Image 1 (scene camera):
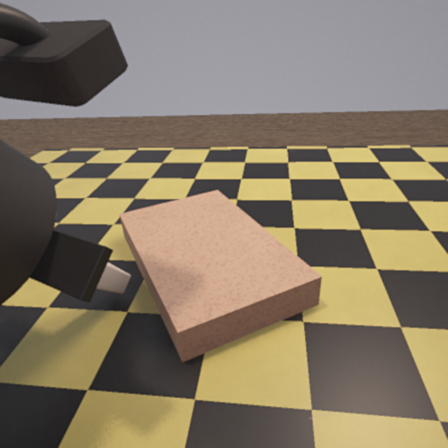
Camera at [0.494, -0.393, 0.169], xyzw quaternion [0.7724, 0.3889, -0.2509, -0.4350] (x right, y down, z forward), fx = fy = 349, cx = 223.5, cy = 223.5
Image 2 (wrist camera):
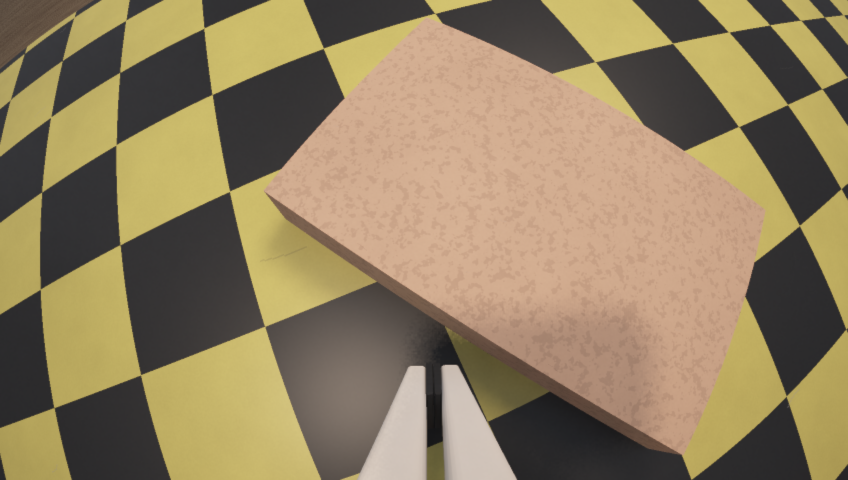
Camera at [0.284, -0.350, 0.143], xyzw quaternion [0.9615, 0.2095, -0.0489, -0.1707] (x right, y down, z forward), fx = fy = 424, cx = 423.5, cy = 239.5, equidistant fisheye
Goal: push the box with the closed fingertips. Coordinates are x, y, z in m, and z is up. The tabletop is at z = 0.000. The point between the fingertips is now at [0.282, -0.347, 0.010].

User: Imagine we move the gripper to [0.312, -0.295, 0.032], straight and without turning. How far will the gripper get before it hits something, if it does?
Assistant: About 0.012 m
